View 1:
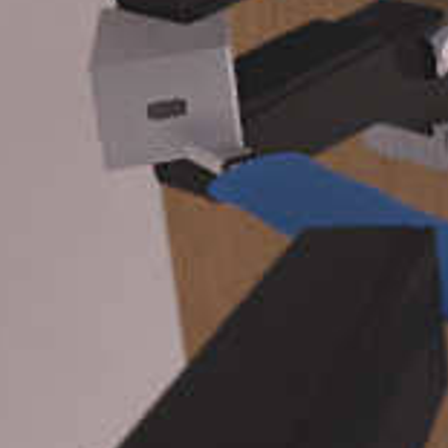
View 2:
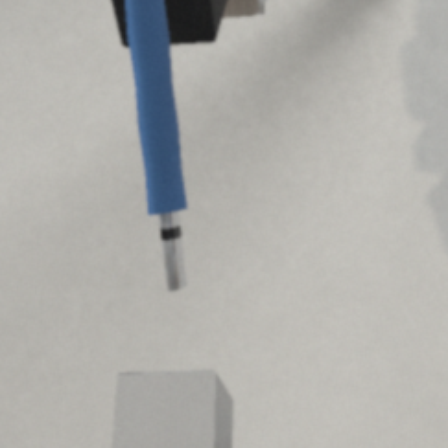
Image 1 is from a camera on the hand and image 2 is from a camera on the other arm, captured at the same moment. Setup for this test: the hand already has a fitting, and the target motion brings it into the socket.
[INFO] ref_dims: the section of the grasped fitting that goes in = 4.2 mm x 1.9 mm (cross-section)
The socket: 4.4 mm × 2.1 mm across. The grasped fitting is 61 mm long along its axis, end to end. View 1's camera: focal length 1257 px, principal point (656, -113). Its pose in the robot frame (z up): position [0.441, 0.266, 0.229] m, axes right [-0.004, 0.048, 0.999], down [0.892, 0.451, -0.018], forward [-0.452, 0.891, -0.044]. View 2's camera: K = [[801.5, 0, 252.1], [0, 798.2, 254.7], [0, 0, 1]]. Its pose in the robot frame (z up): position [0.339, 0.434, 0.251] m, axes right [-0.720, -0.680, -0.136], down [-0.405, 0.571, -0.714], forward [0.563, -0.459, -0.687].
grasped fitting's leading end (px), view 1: (202, 146)
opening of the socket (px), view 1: (167, 110)
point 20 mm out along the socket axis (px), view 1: (164, 183)
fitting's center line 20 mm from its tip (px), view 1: (317, 203)
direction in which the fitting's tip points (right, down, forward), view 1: [-0.77, -0.15, 0.62]
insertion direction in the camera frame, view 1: [-0.34, -0.20, 0.92]
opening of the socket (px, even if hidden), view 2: (178, 384)
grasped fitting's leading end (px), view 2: (177, 288)
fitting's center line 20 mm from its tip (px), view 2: (160, 140)
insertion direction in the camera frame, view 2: [0.00, 0.92, -0.40]
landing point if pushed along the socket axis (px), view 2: (173, 378)
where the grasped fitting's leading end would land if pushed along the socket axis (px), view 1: (200, 103)
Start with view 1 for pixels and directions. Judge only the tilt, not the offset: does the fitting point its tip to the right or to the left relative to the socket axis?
left
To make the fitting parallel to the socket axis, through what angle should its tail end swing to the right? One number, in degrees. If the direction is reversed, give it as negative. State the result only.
-31
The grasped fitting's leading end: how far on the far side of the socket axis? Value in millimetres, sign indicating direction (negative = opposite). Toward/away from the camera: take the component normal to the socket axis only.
-1
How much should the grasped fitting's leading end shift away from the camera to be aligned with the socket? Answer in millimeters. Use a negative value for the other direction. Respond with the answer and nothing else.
1
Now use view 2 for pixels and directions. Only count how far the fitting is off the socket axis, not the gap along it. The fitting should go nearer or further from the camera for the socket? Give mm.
Further, 4 mm.
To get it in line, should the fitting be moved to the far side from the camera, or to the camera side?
To the far side from the camera, 4 mm.
